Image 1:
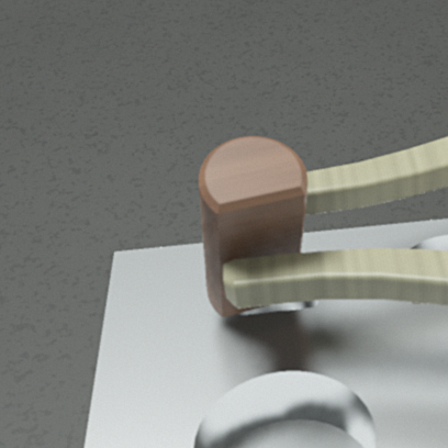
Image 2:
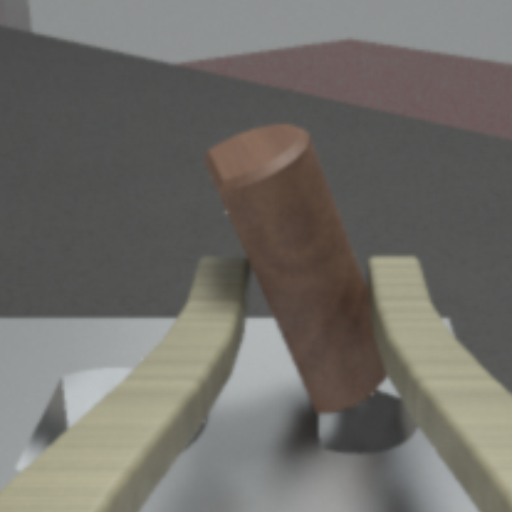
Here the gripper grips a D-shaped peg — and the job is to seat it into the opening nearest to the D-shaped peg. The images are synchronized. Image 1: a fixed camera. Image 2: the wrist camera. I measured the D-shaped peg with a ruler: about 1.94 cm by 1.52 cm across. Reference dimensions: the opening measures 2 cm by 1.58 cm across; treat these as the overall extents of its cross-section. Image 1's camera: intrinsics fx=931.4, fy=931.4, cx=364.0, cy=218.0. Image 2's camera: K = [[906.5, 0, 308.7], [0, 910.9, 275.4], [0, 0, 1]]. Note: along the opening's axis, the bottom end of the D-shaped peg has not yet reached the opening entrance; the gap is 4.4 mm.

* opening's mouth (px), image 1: (276, 293)
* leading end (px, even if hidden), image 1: (252, 288)
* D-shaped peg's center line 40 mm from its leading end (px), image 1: (253, 181)
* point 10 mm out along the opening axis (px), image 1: (271, 258)
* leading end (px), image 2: (338, 379)
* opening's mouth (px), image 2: (355, 418)
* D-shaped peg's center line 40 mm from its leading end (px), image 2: (247, 163)
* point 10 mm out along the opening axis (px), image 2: (356, 363)
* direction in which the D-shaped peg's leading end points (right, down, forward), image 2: [0.34, 0.82, 0.46]
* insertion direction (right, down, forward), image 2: [0.00, 0.92, 0.39]
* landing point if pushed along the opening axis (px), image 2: (337, 403)
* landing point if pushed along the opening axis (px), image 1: (254, 303)
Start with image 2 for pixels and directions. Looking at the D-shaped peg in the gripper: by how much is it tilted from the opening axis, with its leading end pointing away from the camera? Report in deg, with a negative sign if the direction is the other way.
+7
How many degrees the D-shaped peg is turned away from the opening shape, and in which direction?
13° counterclockwise
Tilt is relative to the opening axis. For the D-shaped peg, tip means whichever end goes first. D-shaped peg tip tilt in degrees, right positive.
19
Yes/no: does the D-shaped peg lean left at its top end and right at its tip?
yes
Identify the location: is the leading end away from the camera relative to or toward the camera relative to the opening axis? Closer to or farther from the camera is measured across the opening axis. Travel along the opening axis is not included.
away
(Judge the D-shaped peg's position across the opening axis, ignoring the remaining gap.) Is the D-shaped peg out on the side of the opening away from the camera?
Yes
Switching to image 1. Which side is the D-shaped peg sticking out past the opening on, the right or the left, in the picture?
left
